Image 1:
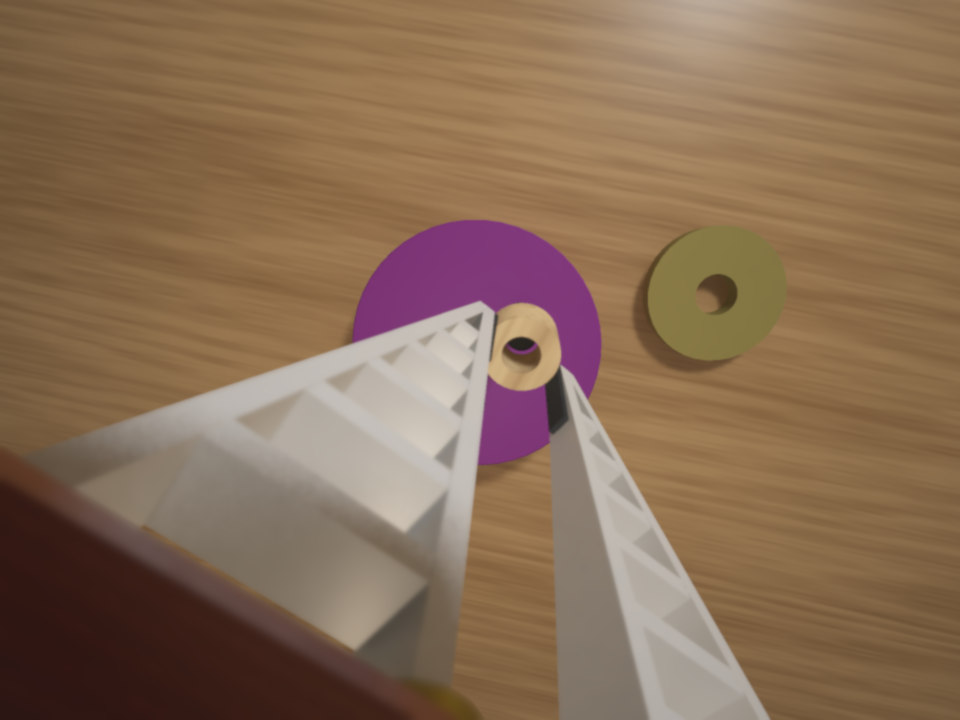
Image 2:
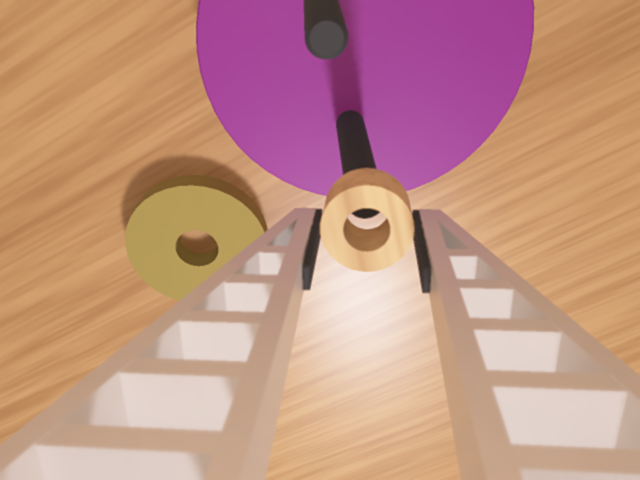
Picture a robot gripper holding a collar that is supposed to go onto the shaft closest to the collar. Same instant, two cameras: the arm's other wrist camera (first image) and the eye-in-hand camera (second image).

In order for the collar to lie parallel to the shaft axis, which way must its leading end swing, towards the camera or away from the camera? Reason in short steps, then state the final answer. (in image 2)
Leading end at (367, 208)
10 mm back along its center line: (366, 227)
If it were straight, that would be at (372, 235)
The difference has a component of 8.0 px towards the camera
At about 4.61 px/mm, that's 8.0 / 4.61 = 1.7 mm
Its tail end leans asin(1.7 / 10) = 10° that way, so its leading end points away from the camera
=> towards

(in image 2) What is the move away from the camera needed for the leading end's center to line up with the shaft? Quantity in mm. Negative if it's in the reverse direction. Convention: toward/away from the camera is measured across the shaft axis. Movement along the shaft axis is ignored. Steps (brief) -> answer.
Leading end at (367, 208), shaft at (366, 204)
Gap along the axis ≈ 1.7 mm
Pushed straight on, it lands at (366, 204)
Its miss has a component of 0.0 px away from the camera
Scale that way ≈ 4.33 px/mm
Offset = 0.0 / 4.33 = 0.0 mm
=> 0.0

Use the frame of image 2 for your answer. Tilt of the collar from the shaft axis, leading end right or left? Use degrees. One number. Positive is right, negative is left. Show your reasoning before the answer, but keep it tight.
Leading end at (367, 208)
10 mm back along its center line: (366, 227)
If it were straight, that would be at (372, 235)
The difference has a component of 4.0 px left
At about 5.46 px/mm, that's 4.0 / 5.46 = 0.7 mm
Its tail end leans asin(0.7 / 10) = 4° that way, so its leading end points right
=> 4
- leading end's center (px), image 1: (521, 337)
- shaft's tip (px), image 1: (521, 336)
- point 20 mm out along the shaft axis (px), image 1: (523, 352)
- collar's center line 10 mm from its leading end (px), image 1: (521, 353)
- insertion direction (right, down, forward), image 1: [0.07, -0.21, 0.98]
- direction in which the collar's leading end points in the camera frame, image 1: [0.08, -0.39, 0.92]
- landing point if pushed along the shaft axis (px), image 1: (521, 336)
